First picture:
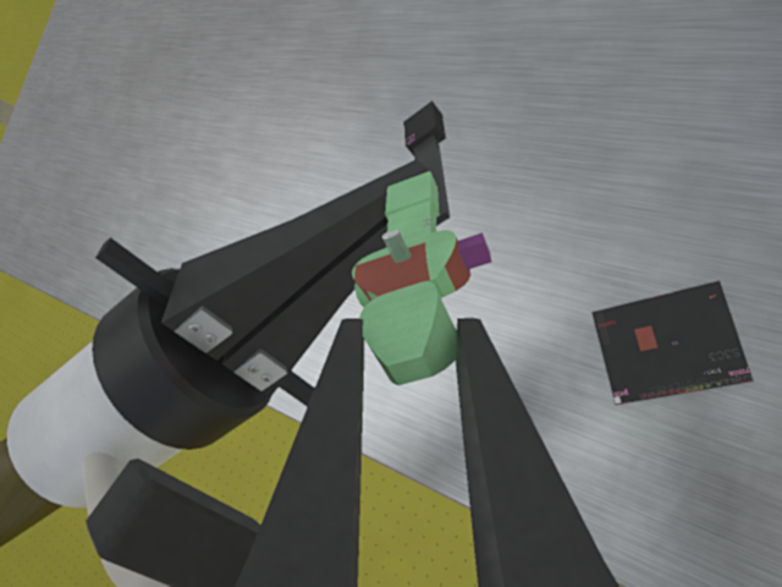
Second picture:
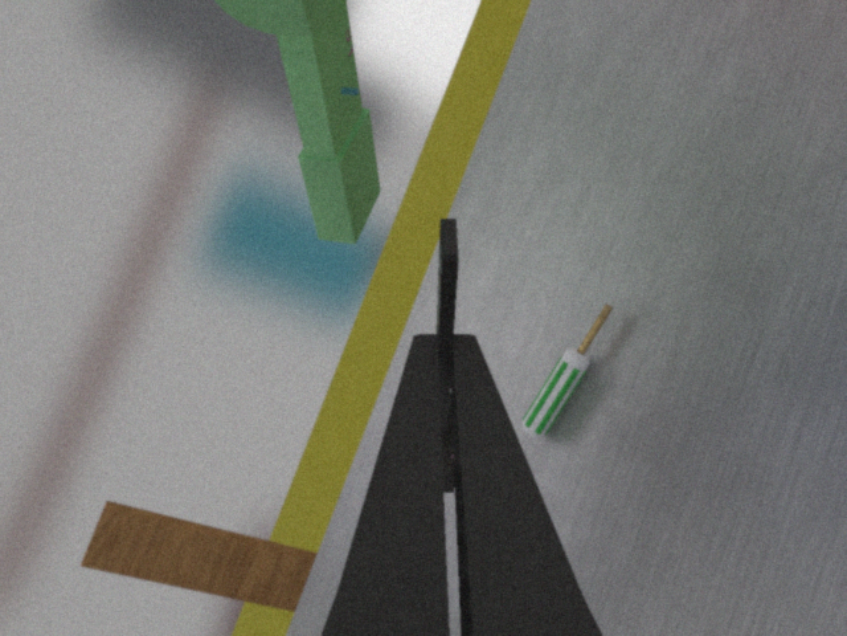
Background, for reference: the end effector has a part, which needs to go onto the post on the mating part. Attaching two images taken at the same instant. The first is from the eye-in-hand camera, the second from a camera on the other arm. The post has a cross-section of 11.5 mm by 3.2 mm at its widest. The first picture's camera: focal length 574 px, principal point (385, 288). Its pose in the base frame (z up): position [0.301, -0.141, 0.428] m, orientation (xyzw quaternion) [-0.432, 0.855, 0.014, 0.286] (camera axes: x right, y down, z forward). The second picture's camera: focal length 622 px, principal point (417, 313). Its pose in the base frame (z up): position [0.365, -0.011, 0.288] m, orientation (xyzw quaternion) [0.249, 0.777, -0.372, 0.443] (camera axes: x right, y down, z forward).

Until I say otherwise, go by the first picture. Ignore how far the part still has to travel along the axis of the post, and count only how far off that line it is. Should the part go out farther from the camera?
Yes

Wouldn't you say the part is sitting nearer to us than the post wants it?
Yes

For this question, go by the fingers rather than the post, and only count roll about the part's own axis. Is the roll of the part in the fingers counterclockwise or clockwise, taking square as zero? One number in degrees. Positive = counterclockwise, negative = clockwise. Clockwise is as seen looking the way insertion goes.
23

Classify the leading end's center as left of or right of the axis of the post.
left

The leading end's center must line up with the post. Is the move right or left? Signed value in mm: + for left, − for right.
-6.7

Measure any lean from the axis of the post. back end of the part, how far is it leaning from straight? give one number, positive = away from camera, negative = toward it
-3°

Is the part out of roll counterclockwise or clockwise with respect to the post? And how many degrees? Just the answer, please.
15 deg clockwise

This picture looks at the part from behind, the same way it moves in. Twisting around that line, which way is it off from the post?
Clockwise.

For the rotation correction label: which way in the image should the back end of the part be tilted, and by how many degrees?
Right, 2°
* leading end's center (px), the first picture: (412, 187)
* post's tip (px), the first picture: (435, 224)
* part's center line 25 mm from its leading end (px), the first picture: (412, 226)
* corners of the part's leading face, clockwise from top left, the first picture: (387, 186), (430, 170), (437, 188), (395, 204)
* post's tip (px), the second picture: (449, 235)
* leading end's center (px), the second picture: (350, 214)
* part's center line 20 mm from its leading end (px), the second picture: (332, 120)
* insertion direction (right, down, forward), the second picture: [0.00, 0.66, 0.75]
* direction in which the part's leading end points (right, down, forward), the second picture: [0.07, 0.66, 0.75]
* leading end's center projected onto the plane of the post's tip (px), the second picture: (351, 223)
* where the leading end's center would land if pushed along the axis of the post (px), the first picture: (412, 184)

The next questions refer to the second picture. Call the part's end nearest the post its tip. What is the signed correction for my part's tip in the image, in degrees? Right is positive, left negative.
-4°

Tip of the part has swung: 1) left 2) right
2
